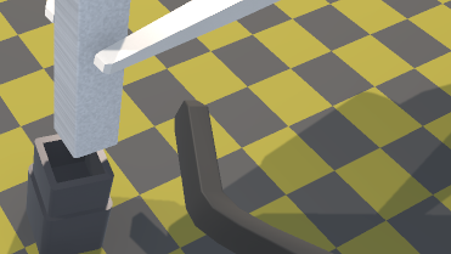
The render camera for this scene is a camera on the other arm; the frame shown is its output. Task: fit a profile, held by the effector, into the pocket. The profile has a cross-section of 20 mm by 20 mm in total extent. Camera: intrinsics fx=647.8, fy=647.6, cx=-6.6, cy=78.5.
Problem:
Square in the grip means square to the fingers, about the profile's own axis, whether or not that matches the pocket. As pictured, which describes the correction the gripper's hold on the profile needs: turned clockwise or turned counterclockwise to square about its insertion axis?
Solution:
It needs to be turned counterclockwise.

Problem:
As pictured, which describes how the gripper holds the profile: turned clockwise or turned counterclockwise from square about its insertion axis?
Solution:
It's held turned clockwise from square.

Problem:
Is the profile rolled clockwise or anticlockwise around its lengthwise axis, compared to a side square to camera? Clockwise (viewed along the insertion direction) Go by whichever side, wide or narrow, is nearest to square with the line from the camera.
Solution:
Anticlockwise

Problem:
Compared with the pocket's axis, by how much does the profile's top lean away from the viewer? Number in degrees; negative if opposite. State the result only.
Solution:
+5.1

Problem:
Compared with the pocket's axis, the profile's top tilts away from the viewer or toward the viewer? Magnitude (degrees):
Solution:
Away, 5.1 degrees

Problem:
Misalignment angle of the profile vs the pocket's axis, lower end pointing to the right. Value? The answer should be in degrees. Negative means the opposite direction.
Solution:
+4.4

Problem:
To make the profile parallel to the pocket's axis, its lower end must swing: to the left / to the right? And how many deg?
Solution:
Left, 4.4 degrees

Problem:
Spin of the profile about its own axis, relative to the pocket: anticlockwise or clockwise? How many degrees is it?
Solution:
Anticlockwise, 8.4 degrees

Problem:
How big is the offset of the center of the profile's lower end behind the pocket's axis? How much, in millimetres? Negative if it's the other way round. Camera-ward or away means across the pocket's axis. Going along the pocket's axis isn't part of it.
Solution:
+3

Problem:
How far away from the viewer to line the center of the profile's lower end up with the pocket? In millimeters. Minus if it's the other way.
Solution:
-3
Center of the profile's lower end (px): [85, 134]
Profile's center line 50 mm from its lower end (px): [89, 38]
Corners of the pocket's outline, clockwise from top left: [42, 143], [89, 134], [105, 173], [56, 183]
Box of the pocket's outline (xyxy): [42, 134, 105, 183]
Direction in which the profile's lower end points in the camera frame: [0.06, 0.75, 0.66]
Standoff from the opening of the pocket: 12 mm
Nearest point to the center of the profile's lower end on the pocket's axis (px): [76, 140]
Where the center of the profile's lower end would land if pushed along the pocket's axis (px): [82, 152]
